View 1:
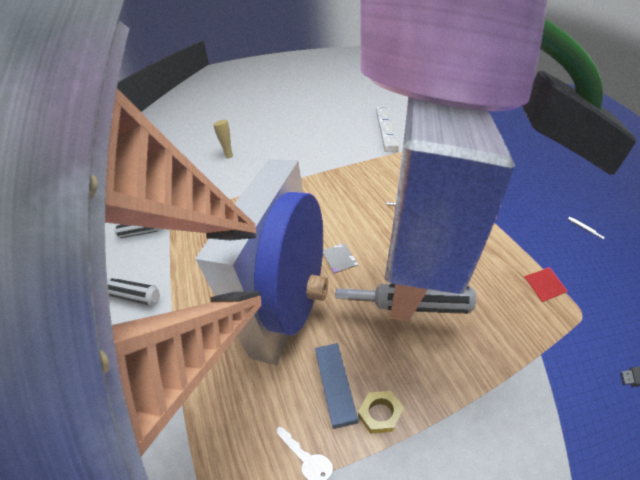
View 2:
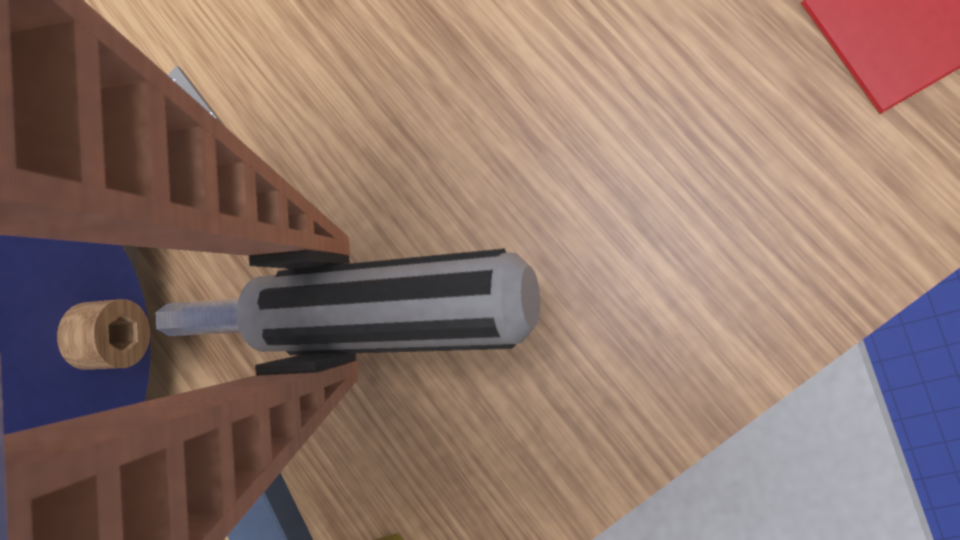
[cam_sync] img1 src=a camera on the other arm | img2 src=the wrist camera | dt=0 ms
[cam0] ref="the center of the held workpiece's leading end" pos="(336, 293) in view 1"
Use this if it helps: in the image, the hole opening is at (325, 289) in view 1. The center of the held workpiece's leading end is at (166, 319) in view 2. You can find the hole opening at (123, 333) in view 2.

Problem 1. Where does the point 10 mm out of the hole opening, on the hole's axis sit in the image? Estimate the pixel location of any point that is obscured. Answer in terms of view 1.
(338, 291)
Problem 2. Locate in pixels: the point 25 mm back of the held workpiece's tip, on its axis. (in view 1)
(368, 295)
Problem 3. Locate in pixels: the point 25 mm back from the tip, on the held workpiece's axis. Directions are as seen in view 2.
(237, 315)
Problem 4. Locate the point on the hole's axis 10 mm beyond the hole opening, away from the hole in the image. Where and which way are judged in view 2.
(154, 331)
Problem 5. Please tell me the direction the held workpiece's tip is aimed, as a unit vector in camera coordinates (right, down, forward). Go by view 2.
[-0.92, 0.07, 0.39]
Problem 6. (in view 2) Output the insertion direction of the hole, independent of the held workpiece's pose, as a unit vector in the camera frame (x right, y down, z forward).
[-0.96, 0.08, 0.26]
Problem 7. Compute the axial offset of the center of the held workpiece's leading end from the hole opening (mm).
8
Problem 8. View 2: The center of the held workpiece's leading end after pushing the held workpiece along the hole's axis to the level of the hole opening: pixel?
(143, 321)
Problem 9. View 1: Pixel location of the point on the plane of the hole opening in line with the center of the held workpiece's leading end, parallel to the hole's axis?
(326, 292)
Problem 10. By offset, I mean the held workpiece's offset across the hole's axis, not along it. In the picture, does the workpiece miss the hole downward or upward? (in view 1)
It misses downward in the picture.
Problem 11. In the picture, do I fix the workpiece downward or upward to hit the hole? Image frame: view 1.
Fix it upward in the picture.
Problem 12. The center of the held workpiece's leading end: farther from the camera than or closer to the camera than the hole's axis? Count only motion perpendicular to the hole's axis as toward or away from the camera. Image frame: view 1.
Farther
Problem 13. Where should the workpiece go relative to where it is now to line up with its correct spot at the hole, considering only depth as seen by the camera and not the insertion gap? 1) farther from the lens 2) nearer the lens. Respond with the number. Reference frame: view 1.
2
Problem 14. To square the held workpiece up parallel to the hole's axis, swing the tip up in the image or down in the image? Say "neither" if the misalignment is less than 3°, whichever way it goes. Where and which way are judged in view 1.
Up
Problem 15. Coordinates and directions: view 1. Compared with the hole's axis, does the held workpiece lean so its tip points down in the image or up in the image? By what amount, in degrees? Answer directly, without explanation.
5° down
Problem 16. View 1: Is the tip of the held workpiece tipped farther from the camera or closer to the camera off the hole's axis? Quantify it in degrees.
7° farther
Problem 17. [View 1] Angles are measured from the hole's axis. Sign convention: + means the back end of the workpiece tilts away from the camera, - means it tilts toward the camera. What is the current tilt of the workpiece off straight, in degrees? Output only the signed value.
-7
